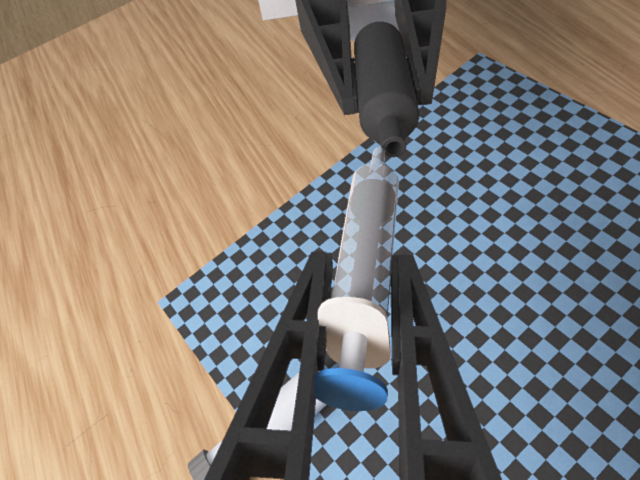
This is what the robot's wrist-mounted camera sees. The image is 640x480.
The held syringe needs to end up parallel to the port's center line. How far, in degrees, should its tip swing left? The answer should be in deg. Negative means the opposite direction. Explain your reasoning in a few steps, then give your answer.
Tip at (379, 151)
50 mm back along its center line: (365, 260)
If it were straight, that would be at (391, 256)
The difference has a component of 27.1 px left
At about 3.55 px/mm, that's 27.1 / 3.55 = 7.6 mm
Its tail end leans asin(7.6 / 50) = 9° that way, so its tip points right
Answer: 9
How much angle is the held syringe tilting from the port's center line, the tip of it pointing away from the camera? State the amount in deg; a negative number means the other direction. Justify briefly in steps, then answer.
If it were straight, the held syringe would be seen about 36° from end-on
It's seen about 38° from end-on
Its tail end leans 38 - 36 = 2° away from the camera, so its tip points towards the camera
Answer: -2
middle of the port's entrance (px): (393, 147)
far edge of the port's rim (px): (394, 154)
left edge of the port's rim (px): (386, 149)
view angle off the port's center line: 36 degrees
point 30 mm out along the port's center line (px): (402, 204)
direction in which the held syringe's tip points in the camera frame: [0.16, -0.73, 0.66]
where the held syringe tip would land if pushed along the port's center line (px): (378, 148)
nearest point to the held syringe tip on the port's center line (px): (394, 151)
